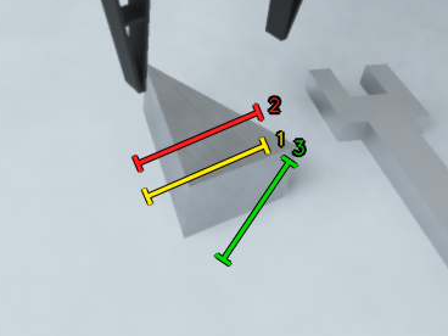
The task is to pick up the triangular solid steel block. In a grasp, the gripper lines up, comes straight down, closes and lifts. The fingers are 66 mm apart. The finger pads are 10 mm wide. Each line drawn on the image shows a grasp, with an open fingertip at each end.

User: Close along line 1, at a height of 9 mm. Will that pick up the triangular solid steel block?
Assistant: Yes
